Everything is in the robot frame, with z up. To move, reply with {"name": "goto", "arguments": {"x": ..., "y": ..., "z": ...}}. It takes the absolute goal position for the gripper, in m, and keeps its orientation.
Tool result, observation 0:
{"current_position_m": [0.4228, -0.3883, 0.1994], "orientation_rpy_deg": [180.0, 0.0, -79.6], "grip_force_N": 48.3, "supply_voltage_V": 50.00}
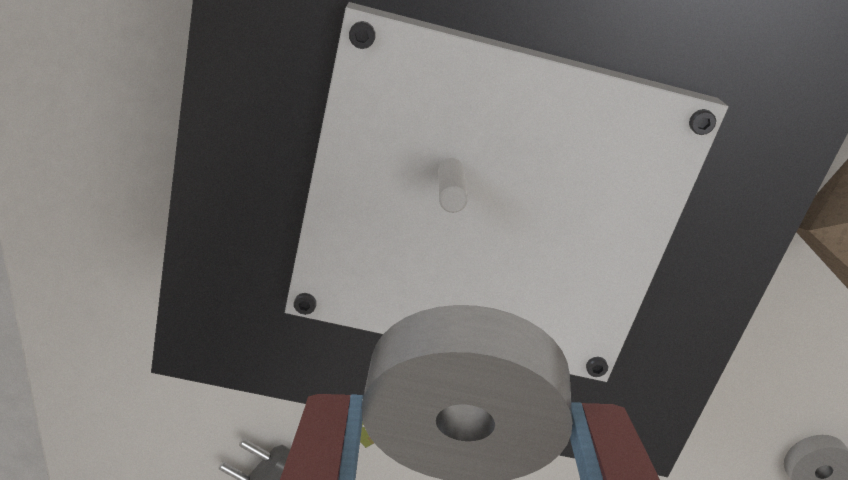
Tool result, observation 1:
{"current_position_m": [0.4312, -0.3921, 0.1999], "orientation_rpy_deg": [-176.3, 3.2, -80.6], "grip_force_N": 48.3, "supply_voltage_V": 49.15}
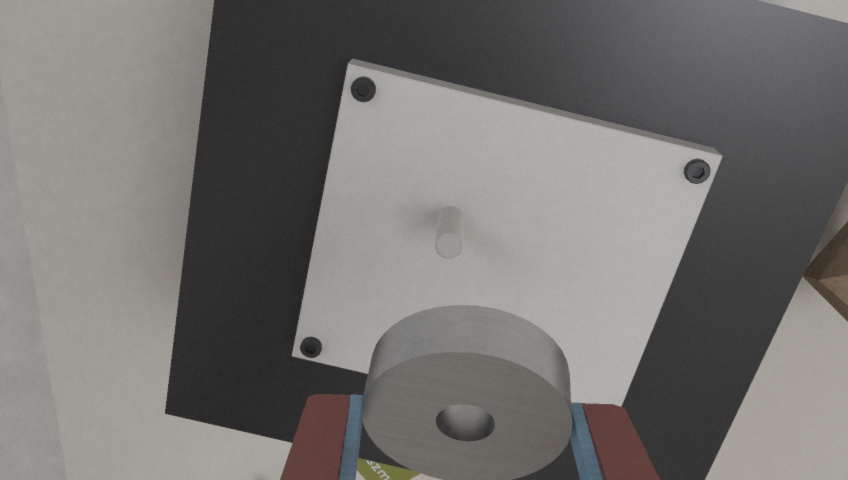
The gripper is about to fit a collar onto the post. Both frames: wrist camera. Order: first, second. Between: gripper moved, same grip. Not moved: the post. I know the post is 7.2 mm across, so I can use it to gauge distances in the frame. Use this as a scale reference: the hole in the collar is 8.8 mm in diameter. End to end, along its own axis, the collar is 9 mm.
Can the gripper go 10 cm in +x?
{"name": "goto", "arguments": {"x": 0.5312, "y": -0.3921, "z": 0.1999}}
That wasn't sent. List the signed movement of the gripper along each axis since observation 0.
[0.0084, -0.0038, 0.0005]
